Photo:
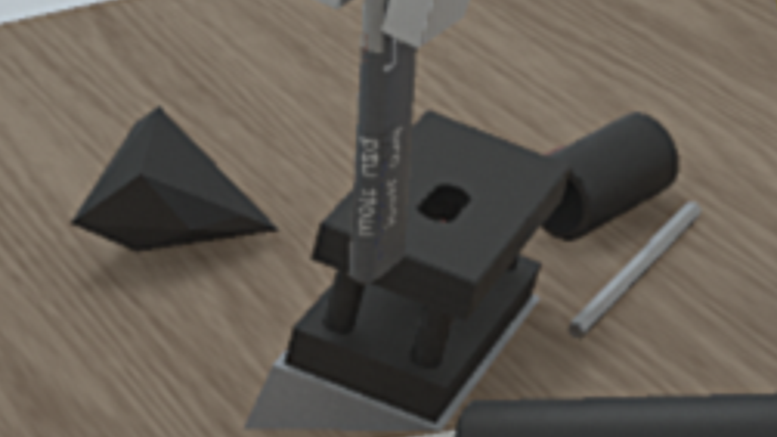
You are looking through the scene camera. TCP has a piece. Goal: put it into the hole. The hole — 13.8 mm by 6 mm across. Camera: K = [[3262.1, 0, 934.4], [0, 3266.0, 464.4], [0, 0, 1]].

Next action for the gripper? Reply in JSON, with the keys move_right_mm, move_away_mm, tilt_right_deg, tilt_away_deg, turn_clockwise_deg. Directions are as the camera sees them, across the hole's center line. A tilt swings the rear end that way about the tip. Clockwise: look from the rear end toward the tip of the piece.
{"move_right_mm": 7.2, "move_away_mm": 31.4, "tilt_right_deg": 11, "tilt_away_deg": -1, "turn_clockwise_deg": -8}
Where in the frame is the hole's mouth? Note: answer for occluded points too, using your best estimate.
[445, 202]
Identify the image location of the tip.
[376, 268]
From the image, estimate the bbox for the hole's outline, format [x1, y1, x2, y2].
[417, 183, 471, 221]
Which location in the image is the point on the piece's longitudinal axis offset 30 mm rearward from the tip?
[387, 81]
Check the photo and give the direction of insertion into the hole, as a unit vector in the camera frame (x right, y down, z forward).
[-0.31, 0.82, 0.48]
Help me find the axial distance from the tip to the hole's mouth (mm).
2 mm
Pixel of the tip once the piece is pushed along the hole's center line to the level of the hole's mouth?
[373, 282]
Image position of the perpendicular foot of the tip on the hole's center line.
[448, 189]
